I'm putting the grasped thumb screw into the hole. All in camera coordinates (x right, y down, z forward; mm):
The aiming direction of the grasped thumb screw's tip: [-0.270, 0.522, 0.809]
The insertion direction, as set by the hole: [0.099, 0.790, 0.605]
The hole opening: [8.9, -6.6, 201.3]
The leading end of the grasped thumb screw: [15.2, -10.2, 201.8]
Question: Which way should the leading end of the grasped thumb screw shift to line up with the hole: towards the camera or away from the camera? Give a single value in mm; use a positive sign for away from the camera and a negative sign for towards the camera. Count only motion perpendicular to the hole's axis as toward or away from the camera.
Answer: -2.6
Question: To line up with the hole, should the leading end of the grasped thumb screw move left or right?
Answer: left
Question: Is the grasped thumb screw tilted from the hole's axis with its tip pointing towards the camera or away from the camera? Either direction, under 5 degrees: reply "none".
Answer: away
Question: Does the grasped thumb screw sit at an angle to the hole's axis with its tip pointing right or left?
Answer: left
